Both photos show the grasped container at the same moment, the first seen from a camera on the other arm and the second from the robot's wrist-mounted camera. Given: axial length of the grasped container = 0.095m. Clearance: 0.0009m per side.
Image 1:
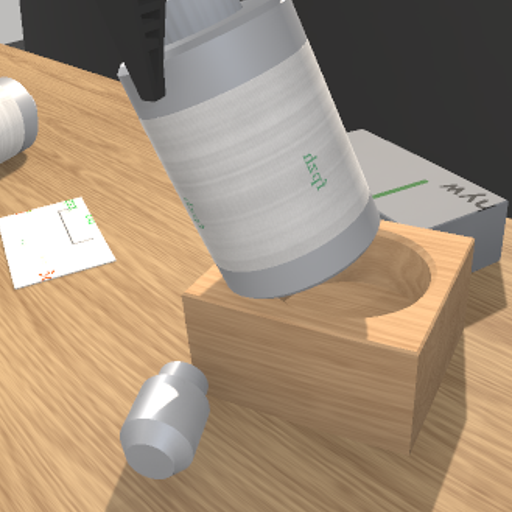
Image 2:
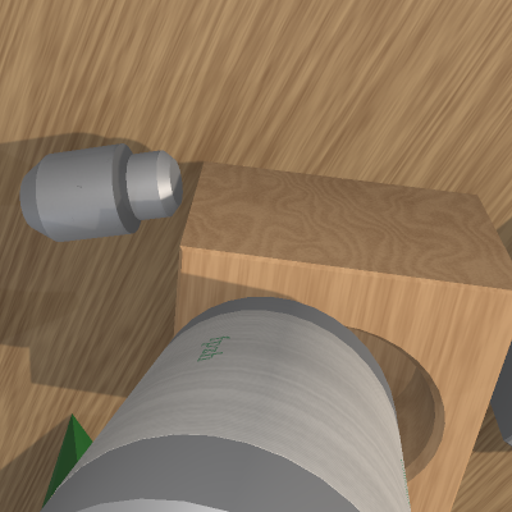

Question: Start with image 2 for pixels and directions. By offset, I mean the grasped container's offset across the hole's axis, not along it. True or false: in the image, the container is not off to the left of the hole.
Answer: False
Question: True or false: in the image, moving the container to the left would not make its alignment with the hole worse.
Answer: False
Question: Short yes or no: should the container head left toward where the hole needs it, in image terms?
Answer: No
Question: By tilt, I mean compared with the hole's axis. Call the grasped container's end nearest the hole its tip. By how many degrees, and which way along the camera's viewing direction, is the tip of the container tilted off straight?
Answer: 21.4° away from the camera
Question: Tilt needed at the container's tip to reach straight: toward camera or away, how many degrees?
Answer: Toward, 21.4°
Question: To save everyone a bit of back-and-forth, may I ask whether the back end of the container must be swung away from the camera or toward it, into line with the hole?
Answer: Away
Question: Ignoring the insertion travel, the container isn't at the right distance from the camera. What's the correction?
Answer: Move it farther from the camera.
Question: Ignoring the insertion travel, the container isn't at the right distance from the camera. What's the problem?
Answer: It's too close to the camera.
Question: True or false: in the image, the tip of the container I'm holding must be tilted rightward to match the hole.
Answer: False
